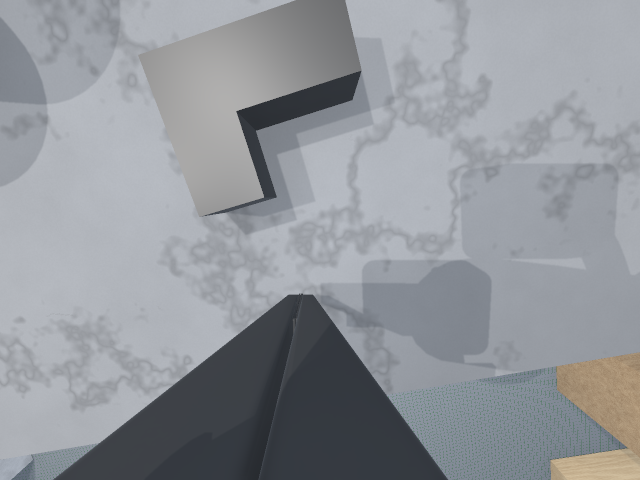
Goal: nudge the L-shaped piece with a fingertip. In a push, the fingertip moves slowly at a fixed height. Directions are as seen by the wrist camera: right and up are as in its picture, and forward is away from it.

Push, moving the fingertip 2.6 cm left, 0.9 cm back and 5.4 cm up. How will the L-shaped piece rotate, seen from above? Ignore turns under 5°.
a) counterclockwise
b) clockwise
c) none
b

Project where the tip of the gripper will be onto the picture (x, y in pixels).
(236, 180)

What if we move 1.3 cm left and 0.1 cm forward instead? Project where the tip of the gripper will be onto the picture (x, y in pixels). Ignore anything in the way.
(272, 304)
